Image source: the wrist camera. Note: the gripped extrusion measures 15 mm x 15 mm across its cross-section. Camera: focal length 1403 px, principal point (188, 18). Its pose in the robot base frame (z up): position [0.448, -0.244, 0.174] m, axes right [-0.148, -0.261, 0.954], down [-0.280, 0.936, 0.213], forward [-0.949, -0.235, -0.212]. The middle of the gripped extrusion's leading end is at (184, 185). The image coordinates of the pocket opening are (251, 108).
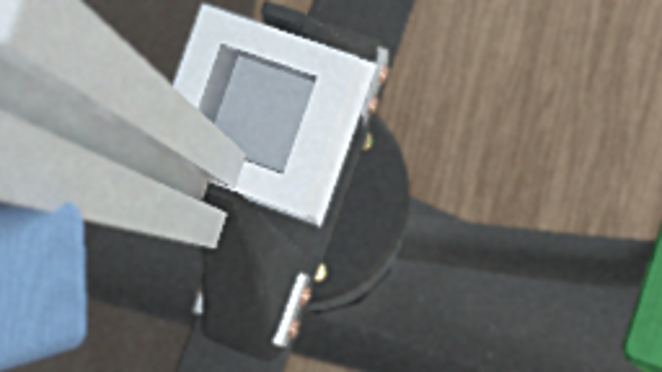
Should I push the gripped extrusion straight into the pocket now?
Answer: No. Swing the gripped extrusion's back end 3° down in the image, pivoting on its tip. Shift the gripped extrusion 10 mm right and 12 mm up in the image. Then push it straight in.
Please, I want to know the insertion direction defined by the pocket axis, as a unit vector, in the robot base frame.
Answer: [-0.99, -0.16, -0.02]
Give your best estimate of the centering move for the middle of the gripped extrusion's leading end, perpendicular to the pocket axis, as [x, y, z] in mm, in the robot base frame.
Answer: [2.0, -13.8, 7.2]
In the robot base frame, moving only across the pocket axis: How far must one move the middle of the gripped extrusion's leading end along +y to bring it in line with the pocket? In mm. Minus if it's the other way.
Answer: -14
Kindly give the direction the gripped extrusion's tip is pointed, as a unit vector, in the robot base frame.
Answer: [-1.00, -0.09, -0.03]
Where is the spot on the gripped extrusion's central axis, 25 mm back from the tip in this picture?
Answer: (158, 172)
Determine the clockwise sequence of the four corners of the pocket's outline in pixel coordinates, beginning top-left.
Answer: (221, 42), (317, 76), (283, 174), (186, 139)
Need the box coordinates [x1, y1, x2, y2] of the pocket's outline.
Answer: [186, 42, 317, 174]
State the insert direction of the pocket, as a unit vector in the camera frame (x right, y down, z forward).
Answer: [0.17, 0.13, 0.98]
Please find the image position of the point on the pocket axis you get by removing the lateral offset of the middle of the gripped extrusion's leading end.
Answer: (251, 107)
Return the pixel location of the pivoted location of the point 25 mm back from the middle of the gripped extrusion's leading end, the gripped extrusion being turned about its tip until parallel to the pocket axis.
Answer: (152, 183)
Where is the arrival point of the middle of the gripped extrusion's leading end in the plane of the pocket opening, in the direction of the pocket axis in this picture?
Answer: (185, 185)
